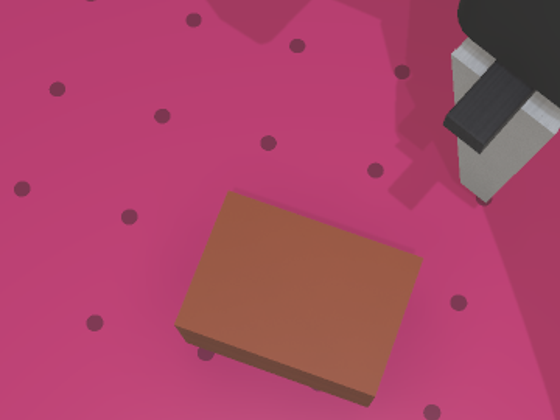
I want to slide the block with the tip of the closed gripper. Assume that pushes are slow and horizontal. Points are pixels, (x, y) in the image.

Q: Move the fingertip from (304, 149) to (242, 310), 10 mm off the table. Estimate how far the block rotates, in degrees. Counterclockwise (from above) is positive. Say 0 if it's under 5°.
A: 45
